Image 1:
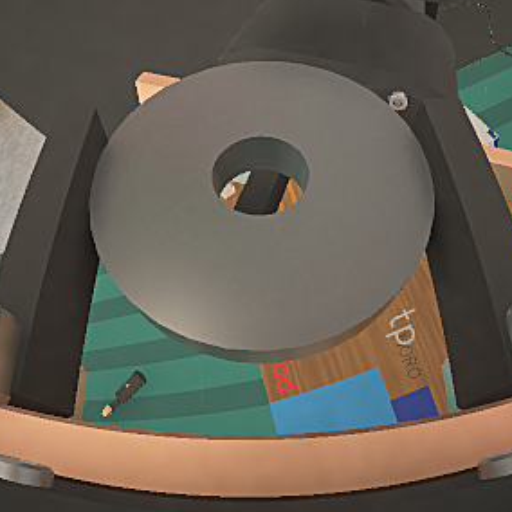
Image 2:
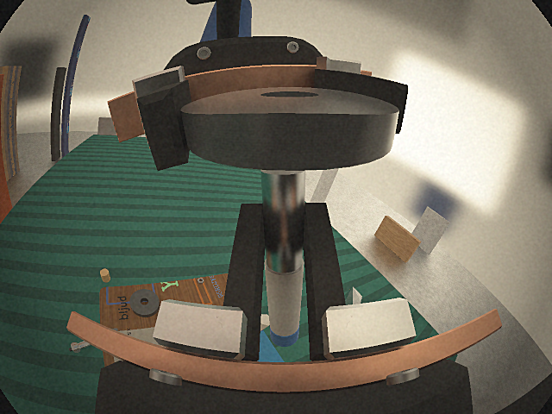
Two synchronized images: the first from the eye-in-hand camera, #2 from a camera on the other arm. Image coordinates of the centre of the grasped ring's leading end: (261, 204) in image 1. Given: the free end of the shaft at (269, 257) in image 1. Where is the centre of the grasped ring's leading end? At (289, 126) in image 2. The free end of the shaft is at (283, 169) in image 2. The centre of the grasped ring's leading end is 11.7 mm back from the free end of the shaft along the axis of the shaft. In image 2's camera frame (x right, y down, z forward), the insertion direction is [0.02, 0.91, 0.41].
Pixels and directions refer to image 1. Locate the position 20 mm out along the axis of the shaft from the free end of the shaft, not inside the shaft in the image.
(255, 225)
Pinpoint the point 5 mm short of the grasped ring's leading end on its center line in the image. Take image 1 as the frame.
(260, 185)
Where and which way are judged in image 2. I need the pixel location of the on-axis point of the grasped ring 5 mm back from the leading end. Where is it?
(289, 106)
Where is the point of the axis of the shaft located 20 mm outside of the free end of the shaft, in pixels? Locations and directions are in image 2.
(281, 95)
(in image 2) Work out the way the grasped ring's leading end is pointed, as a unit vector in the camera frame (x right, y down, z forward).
[0.03, 0.78, 0.62]
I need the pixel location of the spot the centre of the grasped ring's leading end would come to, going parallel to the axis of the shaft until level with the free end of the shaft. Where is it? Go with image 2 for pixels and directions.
(290, 173)
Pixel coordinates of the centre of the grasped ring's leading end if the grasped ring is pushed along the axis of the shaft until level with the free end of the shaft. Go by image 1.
(268, 226)
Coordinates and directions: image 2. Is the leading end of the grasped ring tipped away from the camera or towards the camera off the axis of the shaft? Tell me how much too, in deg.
13.8° away
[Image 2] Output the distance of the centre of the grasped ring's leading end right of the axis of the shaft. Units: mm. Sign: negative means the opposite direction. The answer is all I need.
+2
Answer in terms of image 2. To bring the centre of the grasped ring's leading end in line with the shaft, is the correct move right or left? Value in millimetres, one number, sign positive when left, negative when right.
+2
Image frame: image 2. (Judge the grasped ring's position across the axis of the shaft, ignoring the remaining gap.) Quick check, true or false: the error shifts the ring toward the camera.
True
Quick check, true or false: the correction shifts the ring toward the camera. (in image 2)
False
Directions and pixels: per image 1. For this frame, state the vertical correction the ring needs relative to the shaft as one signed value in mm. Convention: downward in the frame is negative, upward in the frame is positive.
-6 mm
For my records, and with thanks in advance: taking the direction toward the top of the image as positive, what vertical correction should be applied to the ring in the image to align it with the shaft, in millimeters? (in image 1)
-6 mm
